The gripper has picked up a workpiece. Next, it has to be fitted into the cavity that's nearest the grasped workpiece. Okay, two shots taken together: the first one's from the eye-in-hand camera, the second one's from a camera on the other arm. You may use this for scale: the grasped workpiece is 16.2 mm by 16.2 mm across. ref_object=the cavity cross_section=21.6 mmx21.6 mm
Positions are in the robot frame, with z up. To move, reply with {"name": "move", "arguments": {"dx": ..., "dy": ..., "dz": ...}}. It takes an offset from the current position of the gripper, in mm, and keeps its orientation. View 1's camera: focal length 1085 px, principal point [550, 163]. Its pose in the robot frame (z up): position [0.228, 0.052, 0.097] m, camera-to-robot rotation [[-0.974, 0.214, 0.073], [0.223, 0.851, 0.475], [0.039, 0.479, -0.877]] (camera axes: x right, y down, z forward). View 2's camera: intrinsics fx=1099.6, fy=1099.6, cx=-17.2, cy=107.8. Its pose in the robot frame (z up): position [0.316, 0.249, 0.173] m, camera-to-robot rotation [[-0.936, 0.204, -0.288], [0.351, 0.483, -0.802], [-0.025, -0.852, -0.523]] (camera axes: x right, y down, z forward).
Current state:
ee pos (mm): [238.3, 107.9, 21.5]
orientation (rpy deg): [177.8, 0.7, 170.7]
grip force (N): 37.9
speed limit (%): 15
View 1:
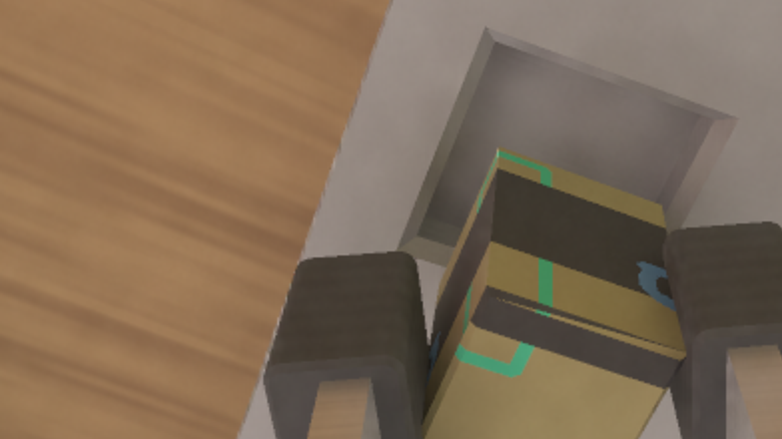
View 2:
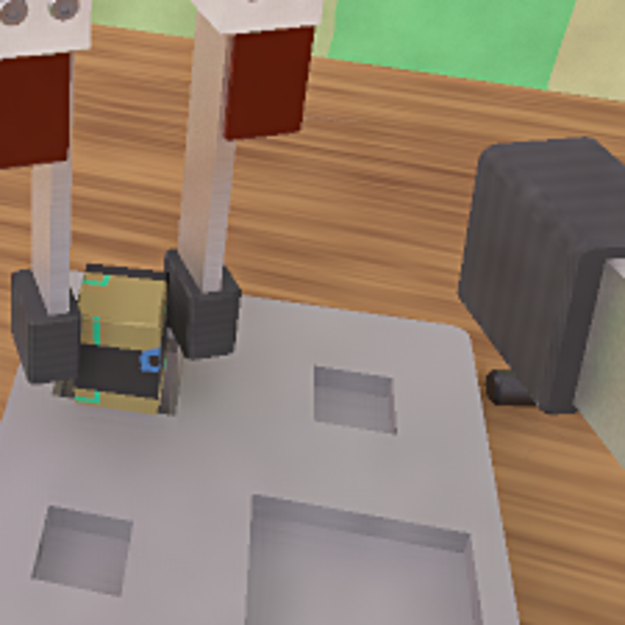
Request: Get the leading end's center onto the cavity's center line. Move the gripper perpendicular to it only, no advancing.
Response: {"name": "move", "arguments": {"dx": -2.7, "dy": -5.4, "dz": 0.0}}
